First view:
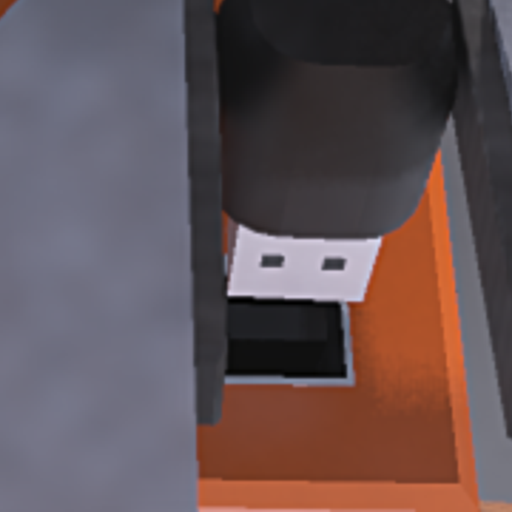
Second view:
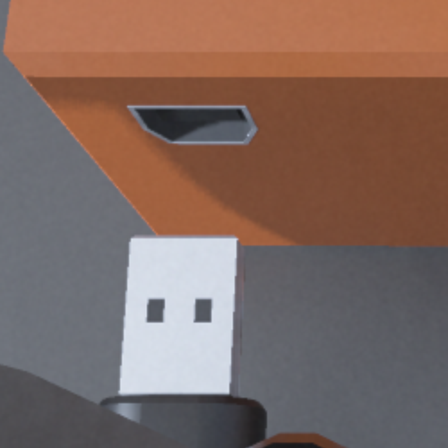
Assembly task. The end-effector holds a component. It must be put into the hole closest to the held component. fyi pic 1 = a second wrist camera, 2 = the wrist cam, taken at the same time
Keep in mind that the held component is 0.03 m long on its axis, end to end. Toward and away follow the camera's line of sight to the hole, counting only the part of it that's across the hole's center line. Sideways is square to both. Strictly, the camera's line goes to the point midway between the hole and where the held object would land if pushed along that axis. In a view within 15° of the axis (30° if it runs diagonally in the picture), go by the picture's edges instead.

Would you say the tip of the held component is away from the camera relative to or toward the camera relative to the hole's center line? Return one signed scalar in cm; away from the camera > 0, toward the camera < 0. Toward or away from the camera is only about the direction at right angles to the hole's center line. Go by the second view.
0.18

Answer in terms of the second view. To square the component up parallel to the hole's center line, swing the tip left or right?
Right

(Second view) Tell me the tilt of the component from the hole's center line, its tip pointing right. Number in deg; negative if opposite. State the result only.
-2

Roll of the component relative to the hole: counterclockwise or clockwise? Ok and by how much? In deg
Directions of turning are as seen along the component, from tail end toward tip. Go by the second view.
2° clockwise

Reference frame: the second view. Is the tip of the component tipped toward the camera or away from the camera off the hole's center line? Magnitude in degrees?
4° toward

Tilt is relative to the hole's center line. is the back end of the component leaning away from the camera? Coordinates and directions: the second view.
yes
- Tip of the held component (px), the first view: (292, 242)
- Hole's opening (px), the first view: (278, 318)
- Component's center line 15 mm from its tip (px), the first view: (316, 132)
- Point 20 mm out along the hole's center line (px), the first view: (315, 209)
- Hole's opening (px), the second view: (198, 125)
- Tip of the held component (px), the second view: (192, 245)
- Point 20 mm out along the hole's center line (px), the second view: (174, 379)
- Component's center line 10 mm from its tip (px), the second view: (185, 375)
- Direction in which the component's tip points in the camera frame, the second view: [0.00, -0.95, 0.31]
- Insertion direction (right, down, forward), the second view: [0.02, -0.93, 0.37]
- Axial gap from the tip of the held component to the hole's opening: 0.93 cm
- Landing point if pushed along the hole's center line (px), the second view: (202, 133)
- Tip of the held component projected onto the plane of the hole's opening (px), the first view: (276, 290)

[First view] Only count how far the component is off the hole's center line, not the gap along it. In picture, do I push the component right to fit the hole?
Yes

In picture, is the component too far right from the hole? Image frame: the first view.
No

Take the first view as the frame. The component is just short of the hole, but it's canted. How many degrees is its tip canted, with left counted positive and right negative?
-2°
